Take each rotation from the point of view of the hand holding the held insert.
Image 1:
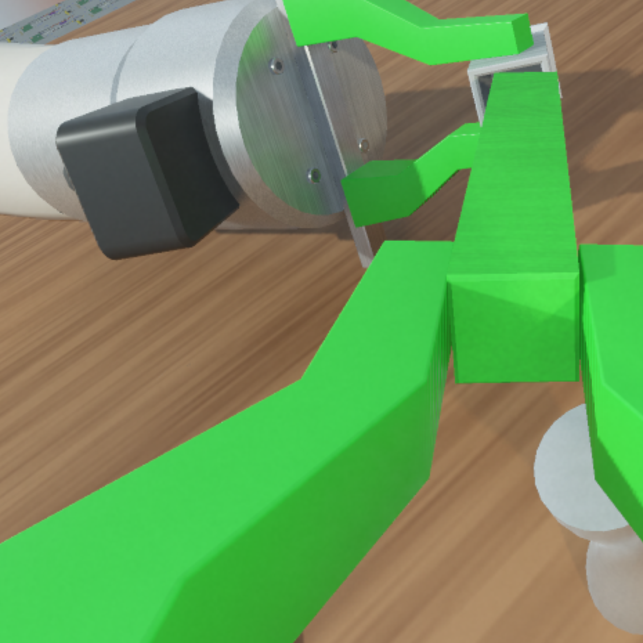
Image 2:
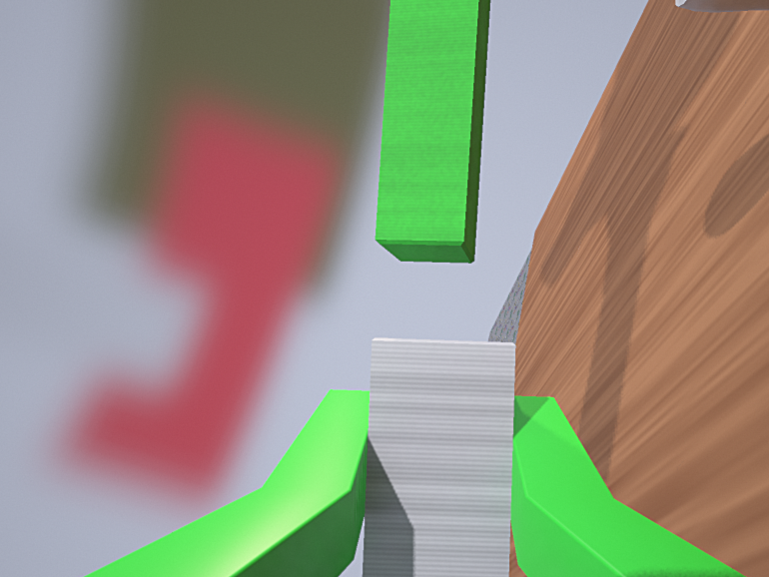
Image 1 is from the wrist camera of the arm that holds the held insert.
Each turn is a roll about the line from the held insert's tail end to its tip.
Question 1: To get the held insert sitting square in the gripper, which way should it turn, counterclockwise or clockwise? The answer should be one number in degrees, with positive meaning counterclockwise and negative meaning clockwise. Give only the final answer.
-3
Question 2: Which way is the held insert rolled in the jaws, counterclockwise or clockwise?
counterclockwise
